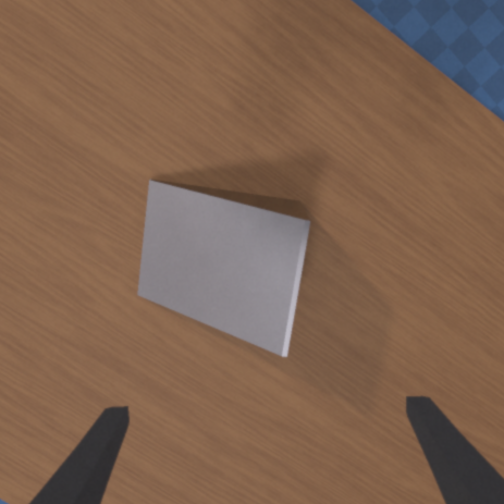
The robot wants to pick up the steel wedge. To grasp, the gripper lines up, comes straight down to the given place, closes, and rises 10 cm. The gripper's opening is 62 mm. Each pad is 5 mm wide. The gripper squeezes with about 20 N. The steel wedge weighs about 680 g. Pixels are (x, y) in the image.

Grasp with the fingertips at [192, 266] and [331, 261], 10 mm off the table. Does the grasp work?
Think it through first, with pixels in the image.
Way in: a finger hits the steel wedge at [190, 276].
Answer: No.
